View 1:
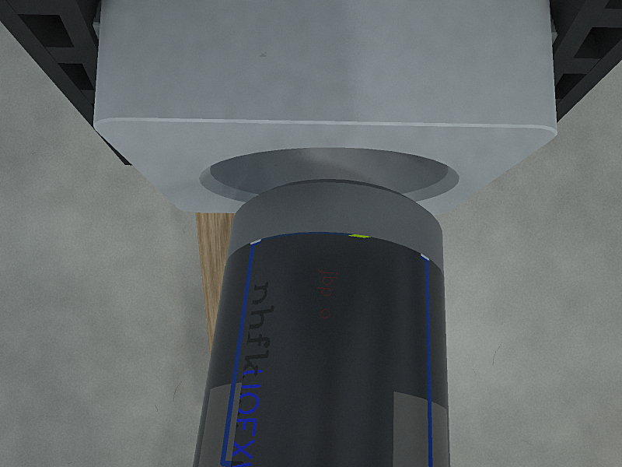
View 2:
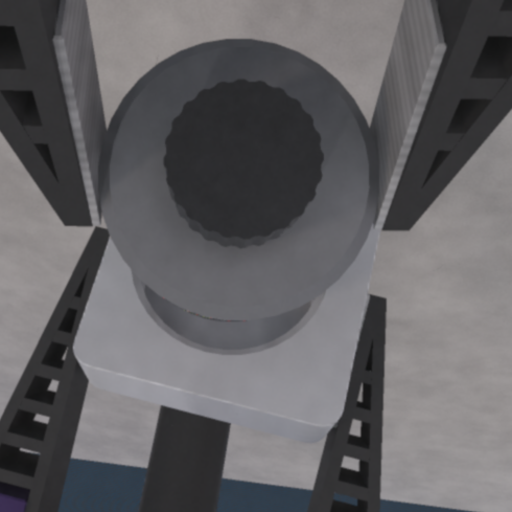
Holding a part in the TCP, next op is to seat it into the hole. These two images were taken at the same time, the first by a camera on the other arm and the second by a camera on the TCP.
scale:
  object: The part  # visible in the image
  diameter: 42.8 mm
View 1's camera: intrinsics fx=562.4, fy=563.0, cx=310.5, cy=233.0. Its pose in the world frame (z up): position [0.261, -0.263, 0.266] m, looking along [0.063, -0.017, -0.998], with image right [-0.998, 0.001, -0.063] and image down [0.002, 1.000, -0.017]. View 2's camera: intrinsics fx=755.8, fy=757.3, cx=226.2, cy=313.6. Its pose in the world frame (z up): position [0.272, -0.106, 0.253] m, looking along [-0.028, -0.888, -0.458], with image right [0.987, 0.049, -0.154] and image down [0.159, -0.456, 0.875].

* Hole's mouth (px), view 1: (328, 185)
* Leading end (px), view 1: (336, 230)
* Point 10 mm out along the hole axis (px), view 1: (328, 233)
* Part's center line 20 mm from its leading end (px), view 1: (330, 322)
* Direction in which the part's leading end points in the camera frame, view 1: [0.08, -0.89, 0.45]
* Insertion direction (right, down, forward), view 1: [0.01, -0.99, 0.15]
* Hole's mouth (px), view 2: (230, 259)
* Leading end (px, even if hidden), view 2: (226, 236)
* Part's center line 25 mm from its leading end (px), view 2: (229, 223)
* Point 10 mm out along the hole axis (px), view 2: (232, 242)
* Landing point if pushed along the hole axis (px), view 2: (225, 251)
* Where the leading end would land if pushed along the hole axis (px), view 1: (336, 187)
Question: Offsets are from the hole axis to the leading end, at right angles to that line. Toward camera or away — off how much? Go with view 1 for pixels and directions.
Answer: 2.0 mm away from the camera.
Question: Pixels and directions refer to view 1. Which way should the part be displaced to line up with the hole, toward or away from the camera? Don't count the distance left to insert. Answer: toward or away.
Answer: toward
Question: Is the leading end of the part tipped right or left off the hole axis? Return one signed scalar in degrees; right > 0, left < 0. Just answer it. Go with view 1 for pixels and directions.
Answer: 3
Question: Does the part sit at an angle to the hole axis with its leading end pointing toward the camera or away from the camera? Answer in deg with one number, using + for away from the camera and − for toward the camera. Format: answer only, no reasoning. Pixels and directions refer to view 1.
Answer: 19
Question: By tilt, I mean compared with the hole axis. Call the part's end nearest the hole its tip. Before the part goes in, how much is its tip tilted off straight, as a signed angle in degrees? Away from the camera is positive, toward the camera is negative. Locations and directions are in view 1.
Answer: +19°
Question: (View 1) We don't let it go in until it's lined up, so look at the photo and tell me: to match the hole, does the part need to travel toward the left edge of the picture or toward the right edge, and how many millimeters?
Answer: Toward the left edge, 1.7 mm
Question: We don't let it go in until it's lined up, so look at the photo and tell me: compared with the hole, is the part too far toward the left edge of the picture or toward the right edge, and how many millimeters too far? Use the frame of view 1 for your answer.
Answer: Toward the right edge, 1.7 mm
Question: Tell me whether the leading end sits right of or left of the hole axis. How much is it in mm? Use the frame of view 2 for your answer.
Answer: 1.5 mm left
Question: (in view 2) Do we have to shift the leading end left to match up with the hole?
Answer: No
